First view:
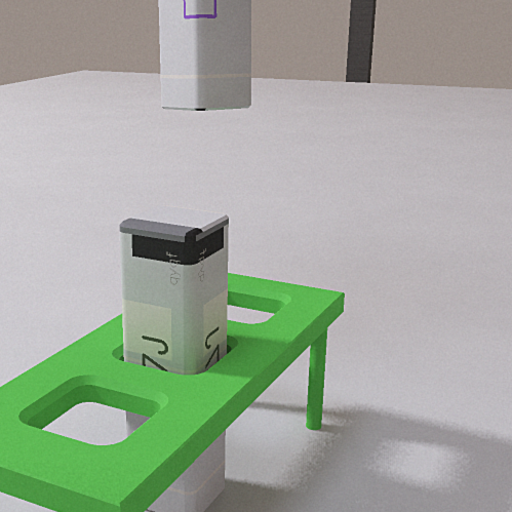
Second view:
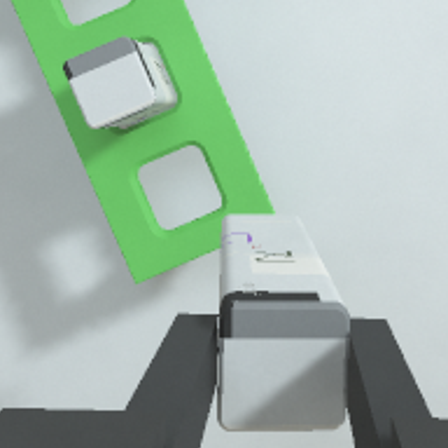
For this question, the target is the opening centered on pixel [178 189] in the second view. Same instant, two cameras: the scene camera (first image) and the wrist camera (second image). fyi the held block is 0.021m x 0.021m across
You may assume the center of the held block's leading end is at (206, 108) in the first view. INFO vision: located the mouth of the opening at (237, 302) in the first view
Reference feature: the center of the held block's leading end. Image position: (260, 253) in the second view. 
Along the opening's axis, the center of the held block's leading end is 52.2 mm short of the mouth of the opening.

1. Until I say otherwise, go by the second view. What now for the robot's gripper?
Tilt the held block's back end 4 deg left and 2 deg toward the top of the picture, pivoting on its tip. Roll it 25 deg counterclockwise, as seen from its back end. Move the held block 29 mm left and 11 mm toward the top of the picture. Then slide it straight in.
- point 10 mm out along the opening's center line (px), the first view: (237, 270)
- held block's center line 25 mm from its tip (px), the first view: (204, 21)
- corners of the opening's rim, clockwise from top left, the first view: (183, 308), (219, 284), (289, 296), (257, 322)
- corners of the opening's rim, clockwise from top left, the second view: (130, 170), (196, 142), (225, 208), (159, 236)
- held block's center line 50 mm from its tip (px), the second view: (272, 312)
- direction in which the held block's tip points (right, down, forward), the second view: [-0.10, -0.07, 0.99]
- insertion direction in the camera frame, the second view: [-0.03, -0.03, 1.00]
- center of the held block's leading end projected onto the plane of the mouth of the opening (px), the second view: (265, 223)
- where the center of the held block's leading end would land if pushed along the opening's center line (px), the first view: (205, 270)
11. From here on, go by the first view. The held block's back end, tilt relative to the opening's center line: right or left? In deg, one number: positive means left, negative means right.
1
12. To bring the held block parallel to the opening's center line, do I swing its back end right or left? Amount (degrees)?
right, 1 deg
